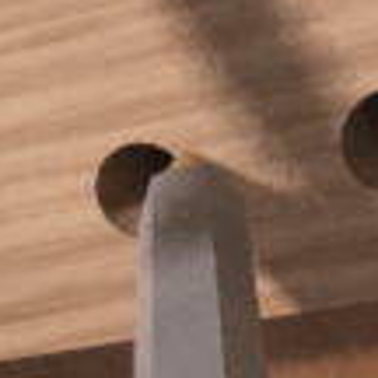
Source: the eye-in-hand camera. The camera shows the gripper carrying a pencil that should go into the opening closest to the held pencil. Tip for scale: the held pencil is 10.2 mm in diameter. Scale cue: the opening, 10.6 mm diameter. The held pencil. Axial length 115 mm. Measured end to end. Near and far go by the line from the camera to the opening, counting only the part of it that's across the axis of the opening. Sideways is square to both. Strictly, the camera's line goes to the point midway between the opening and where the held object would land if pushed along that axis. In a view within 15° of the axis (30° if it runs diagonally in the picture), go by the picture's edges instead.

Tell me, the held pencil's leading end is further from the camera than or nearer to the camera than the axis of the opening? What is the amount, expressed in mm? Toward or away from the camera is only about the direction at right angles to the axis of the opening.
nearer, 6 mm
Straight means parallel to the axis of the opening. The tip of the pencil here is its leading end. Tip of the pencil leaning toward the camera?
No
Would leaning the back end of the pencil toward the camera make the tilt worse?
Yes
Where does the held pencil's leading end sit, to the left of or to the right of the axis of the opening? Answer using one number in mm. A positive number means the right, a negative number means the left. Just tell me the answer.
2
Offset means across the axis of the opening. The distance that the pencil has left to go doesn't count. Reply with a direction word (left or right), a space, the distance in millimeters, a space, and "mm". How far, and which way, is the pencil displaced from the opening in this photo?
right 2 mm
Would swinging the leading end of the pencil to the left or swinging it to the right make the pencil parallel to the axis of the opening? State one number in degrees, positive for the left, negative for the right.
-9
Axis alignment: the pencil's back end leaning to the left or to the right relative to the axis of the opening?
right
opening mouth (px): (143, 192)
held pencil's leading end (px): (187, 154)
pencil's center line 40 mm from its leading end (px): (196, 314)
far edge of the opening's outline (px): (123, 232)
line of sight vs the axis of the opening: 27°
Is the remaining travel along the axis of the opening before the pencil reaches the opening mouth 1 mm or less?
yes
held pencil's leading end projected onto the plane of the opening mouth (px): (187, 153)
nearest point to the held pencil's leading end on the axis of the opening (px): (143, 193)
